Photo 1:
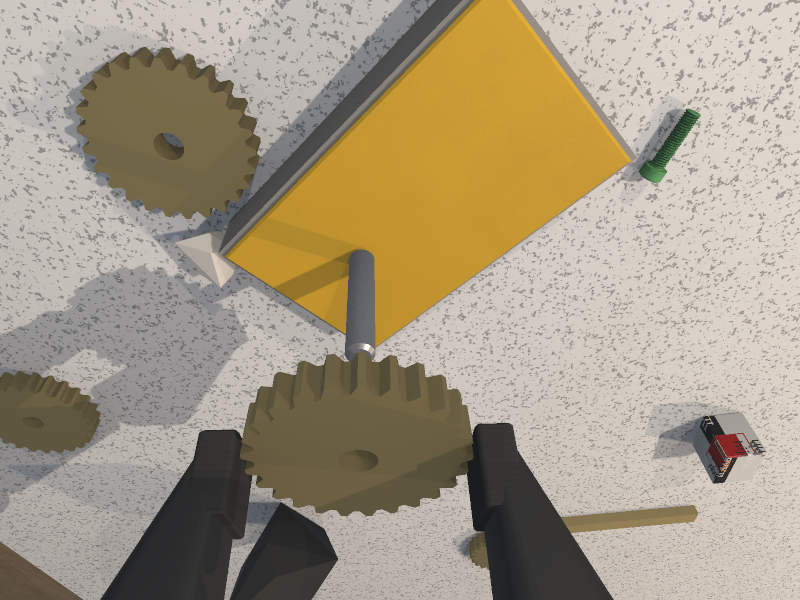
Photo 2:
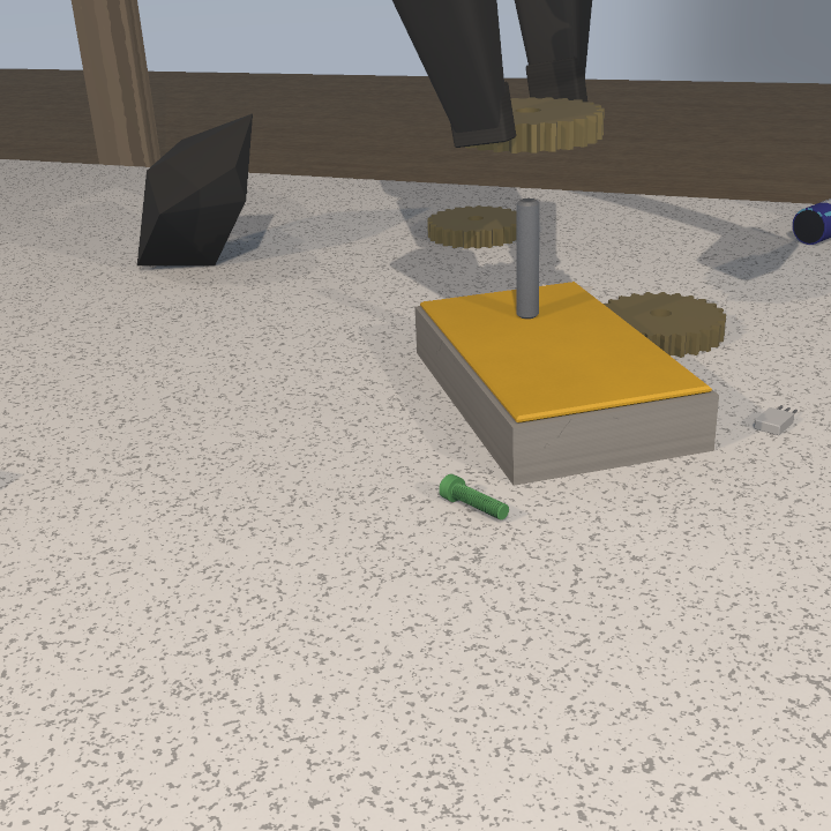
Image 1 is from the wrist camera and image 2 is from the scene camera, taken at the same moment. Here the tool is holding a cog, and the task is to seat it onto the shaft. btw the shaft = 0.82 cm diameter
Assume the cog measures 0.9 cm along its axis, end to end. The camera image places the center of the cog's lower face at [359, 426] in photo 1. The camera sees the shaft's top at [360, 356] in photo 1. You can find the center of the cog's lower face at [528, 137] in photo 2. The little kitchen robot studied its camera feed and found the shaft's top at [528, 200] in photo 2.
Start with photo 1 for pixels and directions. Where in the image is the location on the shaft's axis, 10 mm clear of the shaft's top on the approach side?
[359, 386]
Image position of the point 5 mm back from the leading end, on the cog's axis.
[358, 445]
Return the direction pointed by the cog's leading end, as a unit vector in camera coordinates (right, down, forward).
[-0.04, -0.66, 0.75]
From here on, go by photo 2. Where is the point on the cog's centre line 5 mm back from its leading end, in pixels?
[528, 122]
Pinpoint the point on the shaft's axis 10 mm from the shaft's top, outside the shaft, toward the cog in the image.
[528, 171]
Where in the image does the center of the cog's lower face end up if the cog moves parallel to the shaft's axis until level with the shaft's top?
[527, 200]
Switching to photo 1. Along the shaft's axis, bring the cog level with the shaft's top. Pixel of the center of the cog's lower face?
[360, 356]
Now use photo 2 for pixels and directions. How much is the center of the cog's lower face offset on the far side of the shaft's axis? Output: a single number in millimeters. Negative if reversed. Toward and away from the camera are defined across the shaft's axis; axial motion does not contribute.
-0.1
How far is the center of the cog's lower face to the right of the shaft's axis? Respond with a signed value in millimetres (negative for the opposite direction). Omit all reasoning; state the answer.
0.0
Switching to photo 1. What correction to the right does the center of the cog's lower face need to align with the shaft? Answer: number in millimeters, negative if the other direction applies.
-0.1
